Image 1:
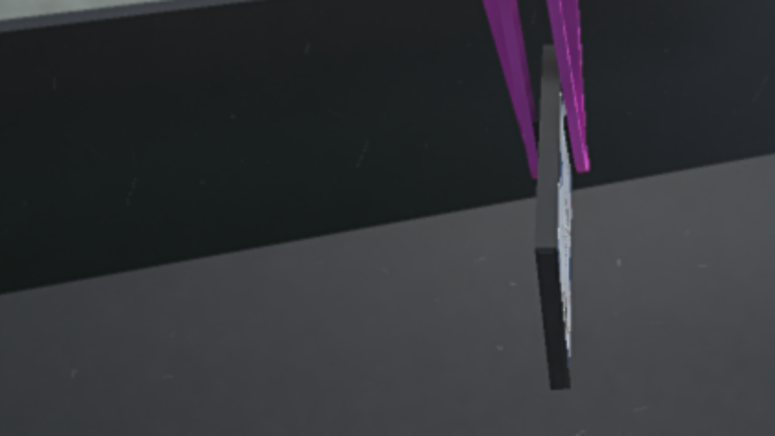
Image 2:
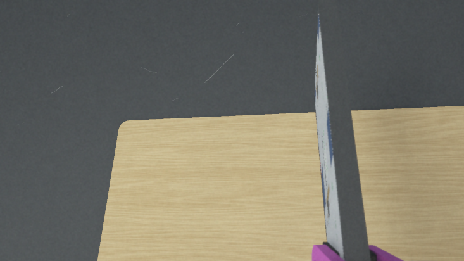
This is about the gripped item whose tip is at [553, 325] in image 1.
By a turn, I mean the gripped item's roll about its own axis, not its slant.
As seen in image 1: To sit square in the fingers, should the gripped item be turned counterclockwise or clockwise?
counterclockwise

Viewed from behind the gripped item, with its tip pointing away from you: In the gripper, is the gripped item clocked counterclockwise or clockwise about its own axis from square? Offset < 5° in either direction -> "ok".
counterclockwise

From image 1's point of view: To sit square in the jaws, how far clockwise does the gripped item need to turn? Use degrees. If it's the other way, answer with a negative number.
-7
